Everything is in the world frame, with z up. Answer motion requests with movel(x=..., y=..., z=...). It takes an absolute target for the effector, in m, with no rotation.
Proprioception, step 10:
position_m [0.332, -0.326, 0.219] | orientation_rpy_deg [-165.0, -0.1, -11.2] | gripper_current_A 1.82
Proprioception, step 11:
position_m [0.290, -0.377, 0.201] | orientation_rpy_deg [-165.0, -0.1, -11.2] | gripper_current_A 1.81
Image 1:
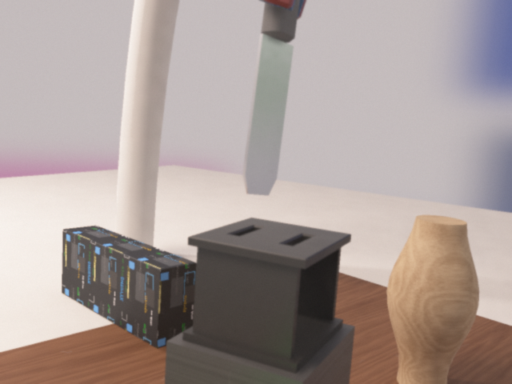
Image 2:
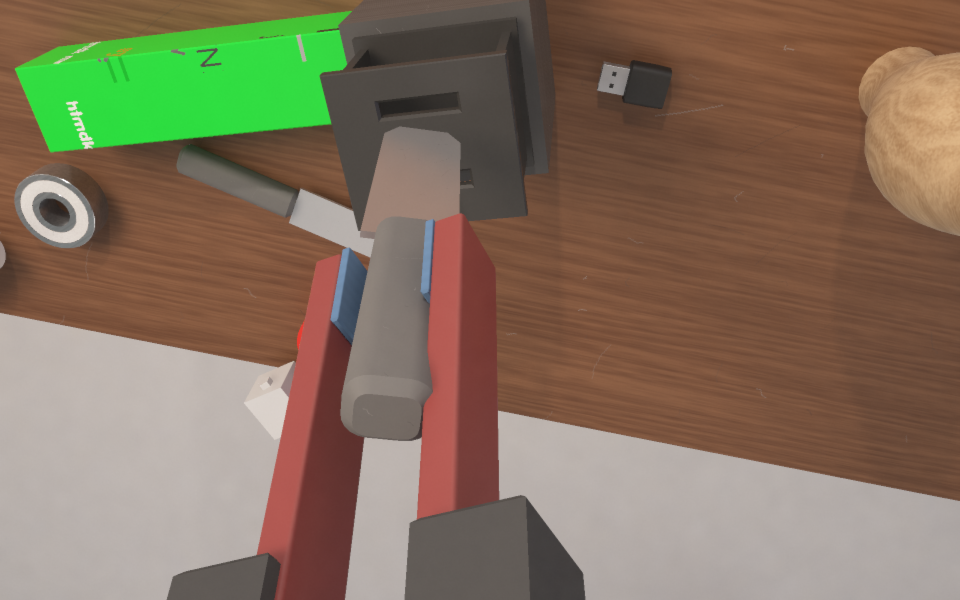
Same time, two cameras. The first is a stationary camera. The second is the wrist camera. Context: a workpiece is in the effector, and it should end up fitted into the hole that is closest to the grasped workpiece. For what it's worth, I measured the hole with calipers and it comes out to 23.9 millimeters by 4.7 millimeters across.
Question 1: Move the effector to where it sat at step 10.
movel(x=0.332, y=-0.326, z=0.219)

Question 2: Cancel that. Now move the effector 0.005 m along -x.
movel(x=0.285, y=-0.377, z=0.201)
